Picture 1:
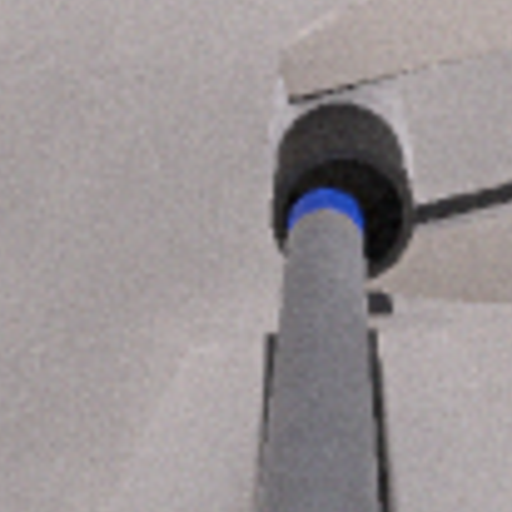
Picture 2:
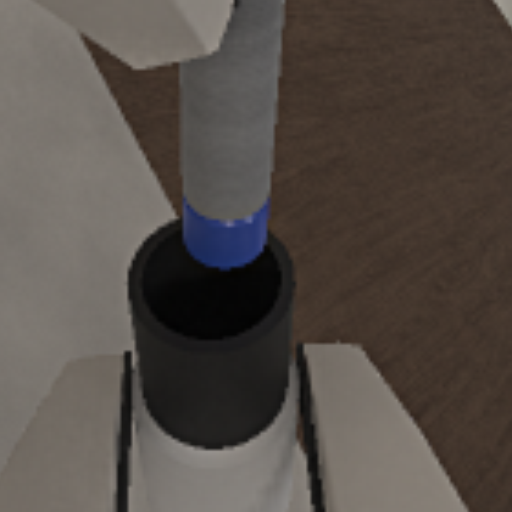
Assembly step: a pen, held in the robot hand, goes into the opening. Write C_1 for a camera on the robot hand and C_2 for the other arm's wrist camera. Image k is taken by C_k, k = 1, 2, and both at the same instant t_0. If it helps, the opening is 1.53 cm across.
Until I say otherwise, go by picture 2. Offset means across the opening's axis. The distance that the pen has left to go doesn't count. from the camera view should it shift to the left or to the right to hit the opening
to the left

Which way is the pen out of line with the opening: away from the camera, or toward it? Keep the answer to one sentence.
It is out of line away from the camera.

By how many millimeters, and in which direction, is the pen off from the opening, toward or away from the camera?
2.0 mm away from the camera

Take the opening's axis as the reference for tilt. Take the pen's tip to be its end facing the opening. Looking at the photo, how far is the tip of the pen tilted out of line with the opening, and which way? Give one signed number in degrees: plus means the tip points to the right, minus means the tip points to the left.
-2°
